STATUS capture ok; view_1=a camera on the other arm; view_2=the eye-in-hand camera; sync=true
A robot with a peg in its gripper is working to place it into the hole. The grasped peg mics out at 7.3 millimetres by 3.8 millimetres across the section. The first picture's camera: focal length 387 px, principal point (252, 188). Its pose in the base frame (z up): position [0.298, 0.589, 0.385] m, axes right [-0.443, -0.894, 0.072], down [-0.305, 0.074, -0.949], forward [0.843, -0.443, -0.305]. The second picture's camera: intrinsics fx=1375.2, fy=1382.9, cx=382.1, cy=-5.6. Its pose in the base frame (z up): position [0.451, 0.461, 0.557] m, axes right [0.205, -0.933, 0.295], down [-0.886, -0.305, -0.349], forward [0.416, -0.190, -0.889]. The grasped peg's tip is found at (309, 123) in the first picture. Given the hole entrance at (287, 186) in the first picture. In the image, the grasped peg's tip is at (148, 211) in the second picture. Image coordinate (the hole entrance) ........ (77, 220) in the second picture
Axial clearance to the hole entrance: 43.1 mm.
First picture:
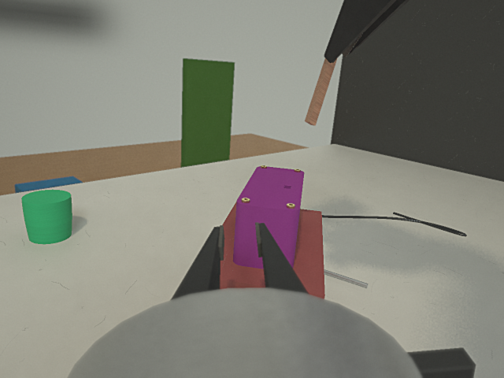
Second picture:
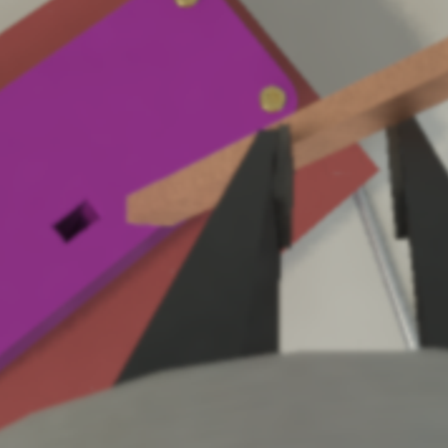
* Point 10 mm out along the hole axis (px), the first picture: (289, 172)
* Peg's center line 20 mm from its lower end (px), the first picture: (319, 93)
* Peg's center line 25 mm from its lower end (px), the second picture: (240, 168)
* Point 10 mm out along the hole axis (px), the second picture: (82, 208)
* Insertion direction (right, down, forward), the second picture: [-0.30, 0.35, 0.89]
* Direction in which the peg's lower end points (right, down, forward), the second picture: [-0.63, 0.35, 0.70]
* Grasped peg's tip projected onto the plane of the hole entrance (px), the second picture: (113, 262)
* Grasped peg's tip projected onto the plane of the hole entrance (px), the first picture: (302, 188)
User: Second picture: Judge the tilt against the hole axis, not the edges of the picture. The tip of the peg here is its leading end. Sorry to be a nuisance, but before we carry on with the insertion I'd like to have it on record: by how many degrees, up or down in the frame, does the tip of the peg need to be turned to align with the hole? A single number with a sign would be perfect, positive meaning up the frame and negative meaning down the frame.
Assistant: +4°
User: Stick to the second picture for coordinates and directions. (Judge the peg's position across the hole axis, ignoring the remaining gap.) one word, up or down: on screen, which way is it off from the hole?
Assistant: down
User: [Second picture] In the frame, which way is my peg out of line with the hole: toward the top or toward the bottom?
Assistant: bottom
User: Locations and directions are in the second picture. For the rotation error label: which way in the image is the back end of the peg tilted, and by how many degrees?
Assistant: Right, 22°
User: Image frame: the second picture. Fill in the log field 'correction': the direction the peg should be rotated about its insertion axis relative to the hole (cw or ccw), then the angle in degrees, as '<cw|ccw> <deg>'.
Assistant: ccw 37
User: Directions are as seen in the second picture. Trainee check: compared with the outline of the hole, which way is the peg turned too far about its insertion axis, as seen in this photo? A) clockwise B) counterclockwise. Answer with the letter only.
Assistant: A
